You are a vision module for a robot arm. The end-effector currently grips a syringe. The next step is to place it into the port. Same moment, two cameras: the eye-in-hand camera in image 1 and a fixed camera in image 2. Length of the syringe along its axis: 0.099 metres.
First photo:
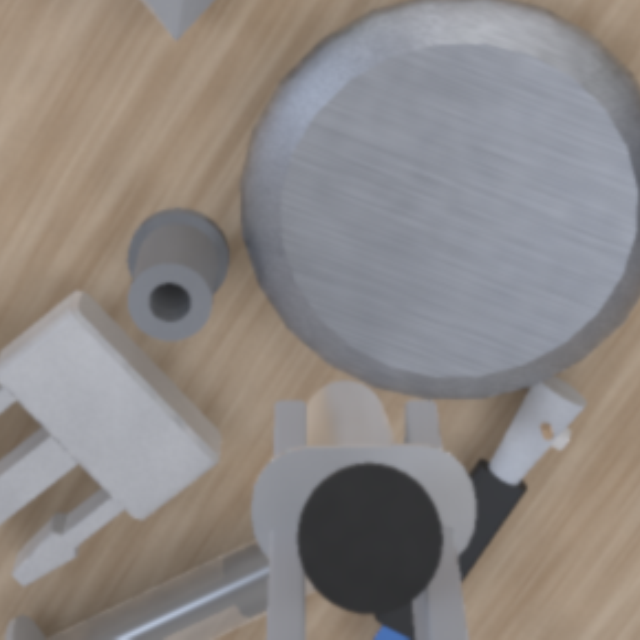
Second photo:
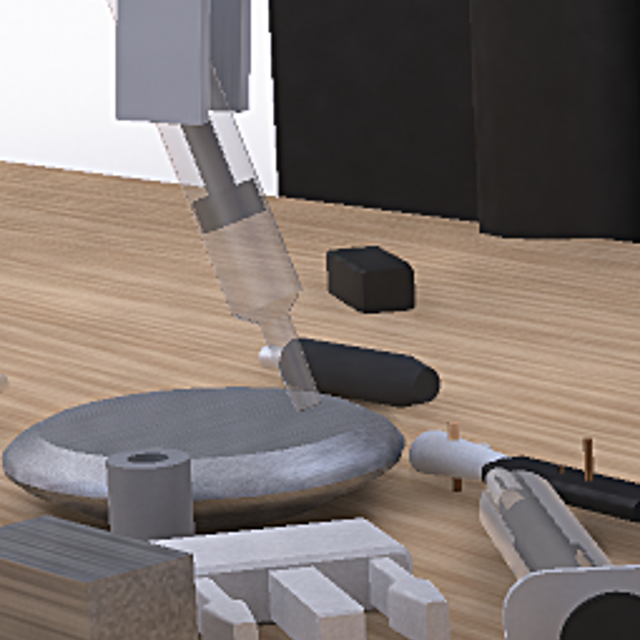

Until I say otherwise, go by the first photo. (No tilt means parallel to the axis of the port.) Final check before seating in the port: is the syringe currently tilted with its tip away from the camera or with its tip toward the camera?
It is tilted with its tip 20° away from the camera.
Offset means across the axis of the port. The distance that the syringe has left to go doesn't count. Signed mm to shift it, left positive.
30.1 mm
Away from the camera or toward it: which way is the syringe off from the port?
away
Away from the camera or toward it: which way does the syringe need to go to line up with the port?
toward
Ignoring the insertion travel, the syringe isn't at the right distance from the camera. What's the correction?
Bring it closer to the camera.
